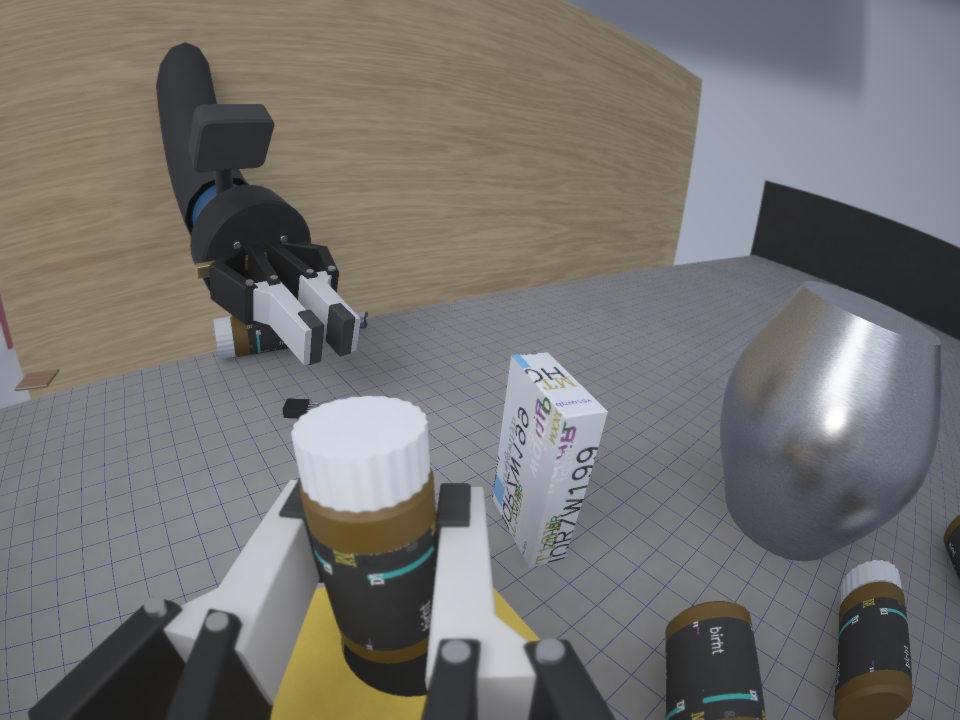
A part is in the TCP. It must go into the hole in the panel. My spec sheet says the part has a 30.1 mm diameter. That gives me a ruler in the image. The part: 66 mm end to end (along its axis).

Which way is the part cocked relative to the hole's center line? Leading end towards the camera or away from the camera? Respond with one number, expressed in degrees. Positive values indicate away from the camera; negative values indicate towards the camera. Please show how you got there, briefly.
If it were straight, the part would be seen about 35° from end-on
It's seen about 38° from end-on
Its rear end leans 38 - 35 = 3° away from the camera, so its leading end points towards the camera
=> -3
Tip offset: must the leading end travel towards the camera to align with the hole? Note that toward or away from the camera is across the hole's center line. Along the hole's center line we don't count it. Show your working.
Leading end at (391, 624), hole at (409, 637)
Gap along the axis ≈ 1.0 mm
Pushed straight in, it lands at (392, 626)
Its miss has a component of 12.5 px away from the camera
Scale that way ≈ 2.77 px/mm
Offset = 12.5 / 2.77 = 4.5 mm
=> Yes
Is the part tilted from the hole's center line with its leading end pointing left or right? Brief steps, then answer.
Leading end at (391, 624)
50 mm back along its center line: (367, 486)
If it were straight, that would be at (374, 493)
The difference has a component of 7.0 px left
At about 4.49 px/mm, that's 7.0 / 4.49 = 1.6 mm
Its rear end leans asin(1.6 / 50) = 2° that way, so its leading end points right
=> Right
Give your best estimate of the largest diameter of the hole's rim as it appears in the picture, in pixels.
138 px
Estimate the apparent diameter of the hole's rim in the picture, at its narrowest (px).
109 px
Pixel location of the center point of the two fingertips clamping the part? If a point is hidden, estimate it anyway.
(386, 516)
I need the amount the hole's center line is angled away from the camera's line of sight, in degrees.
33°
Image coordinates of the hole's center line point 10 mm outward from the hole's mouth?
(407, 618)
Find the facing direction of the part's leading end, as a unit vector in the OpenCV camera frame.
[0.00, 0.94, 0.33]
